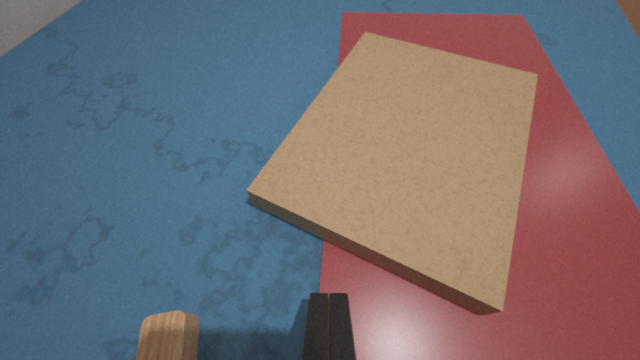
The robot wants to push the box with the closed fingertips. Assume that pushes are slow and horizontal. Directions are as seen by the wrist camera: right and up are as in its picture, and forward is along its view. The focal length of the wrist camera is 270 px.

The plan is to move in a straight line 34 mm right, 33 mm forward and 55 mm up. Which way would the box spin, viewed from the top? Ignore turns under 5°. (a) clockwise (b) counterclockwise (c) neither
c
